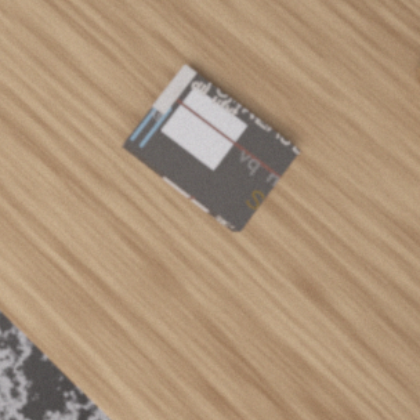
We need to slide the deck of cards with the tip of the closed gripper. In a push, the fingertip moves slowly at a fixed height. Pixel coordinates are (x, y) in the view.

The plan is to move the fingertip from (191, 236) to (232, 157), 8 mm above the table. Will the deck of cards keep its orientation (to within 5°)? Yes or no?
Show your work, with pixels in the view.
In the view, it goes mostly up.
The center of mass is at (208, 148).
The push's line passes right of the center of mass.
Pushing up, right of the center of mass, turns it counterclockwise.
Answer: No
